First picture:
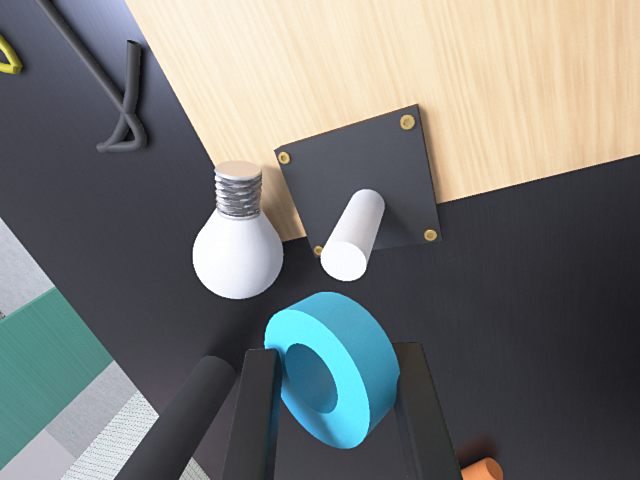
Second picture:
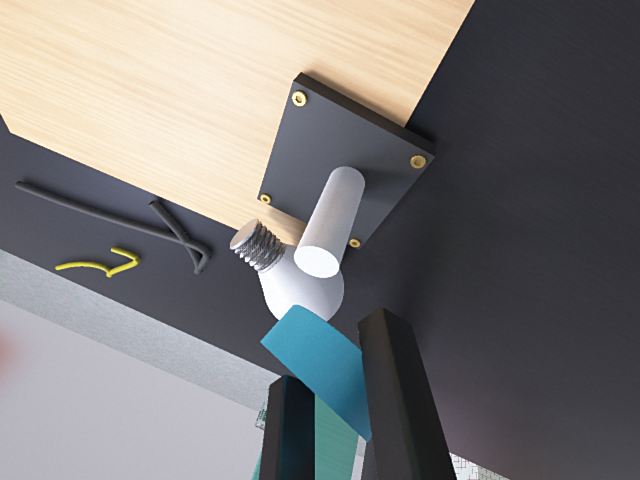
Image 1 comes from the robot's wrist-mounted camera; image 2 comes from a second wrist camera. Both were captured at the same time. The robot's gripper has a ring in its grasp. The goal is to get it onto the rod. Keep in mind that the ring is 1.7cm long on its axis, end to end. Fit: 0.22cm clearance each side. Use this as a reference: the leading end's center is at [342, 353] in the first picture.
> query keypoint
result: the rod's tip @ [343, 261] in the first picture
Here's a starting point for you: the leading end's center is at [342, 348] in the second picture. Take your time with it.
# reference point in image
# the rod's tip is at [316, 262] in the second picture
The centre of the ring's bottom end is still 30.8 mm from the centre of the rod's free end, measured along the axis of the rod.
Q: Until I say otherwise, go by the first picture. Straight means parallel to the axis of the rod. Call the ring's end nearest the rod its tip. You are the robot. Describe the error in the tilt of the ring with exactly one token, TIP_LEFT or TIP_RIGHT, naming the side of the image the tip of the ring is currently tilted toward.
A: TIP_RIGHT

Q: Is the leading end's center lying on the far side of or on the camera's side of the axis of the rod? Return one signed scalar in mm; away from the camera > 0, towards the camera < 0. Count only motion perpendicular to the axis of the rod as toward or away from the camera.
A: 16

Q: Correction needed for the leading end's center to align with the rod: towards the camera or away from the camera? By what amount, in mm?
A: Towards, 16 mm

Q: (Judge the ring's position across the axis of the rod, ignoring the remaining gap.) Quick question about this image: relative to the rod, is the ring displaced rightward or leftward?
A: It's displaced rightward.

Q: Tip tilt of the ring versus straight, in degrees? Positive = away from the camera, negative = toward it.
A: +4.2°
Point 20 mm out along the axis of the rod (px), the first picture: [330, 291]
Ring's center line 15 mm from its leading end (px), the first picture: [313, 374]
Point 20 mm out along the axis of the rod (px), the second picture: [300, 302]
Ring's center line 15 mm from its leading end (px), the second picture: [314, 384]
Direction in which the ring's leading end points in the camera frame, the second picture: [0.64, -0.69, 0.34]
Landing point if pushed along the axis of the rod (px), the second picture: [359, 280]
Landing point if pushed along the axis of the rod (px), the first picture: [359, 298]

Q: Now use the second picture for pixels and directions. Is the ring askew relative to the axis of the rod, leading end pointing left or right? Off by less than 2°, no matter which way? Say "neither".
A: Right
